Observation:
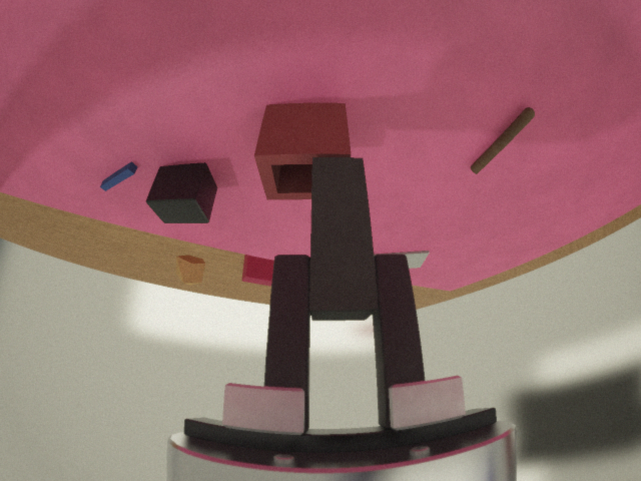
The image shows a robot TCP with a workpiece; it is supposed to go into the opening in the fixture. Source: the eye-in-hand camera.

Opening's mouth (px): [296, 179]
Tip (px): [336, 172]
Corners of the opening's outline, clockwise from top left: [270, 165], [319, 164], [319, 192], [277, 193]
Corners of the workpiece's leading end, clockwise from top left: [313, 157], [361, 157], [356, 186], [314, 186]
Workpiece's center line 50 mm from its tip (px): [340, 267]
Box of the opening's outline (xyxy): [270, 164, 319, 193]
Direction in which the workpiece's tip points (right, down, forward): [0.00, -0.90, 0.44]
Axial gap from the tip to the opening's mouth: 2.5 mm
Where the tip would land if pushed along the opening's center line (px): [336, 169]
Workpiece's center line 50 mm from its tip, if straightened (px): [340, 267]

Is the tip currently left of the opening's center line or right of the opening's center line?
Right

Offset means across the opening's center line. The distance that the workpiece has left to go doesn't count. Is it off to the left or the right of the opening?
right

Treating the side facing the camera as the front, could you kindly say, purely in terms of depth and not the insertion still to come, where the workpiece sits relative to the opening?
In front of it

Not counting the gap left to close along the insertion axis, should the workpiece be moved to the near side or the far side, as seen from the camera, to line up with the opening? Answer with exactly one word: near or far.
far
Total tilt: 0 deg
